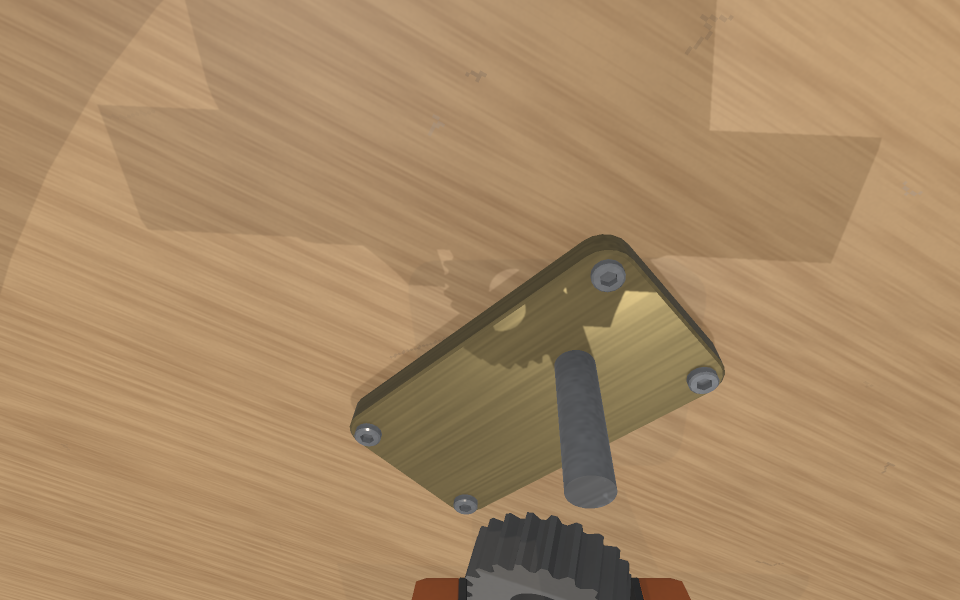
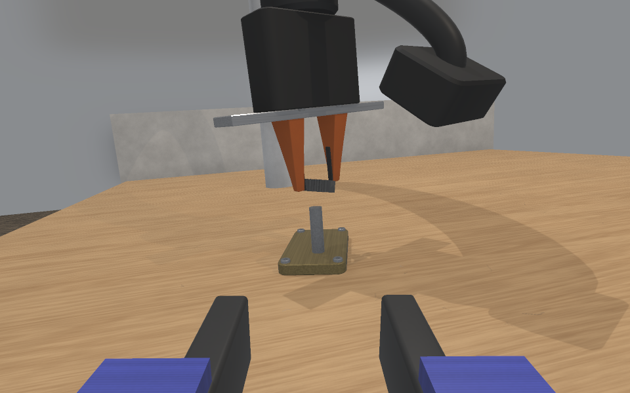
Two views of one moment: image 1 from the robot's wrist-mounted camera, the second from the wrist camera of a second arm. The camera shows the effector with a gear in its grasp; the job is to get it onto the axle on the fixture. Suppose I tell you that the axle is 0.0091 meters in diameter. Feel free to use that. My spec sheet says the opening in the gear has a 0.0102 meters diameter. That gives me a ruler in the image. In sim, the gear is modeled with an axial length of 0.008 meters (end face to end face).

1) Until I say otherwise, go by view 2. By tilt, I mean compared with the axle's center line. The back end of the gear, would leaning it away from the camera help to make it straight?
No

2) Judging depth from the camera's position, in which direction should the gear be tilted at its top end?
Toward the camera's position

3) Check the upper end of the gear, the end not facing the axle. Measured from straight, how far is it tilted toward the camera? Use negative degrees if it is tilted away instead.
-10°

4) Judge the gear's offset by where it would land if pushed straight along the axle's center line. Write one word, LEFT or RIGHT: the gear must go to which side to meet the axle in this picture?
LEFT

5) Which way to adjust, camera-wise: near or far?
Near.

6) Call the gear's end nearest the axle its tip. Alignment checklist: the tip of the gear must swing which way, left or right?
right

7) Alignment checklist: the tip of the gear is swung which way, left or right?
left

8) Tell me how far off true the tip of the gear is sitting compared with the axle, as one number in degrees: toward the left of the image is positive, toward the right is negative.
7°
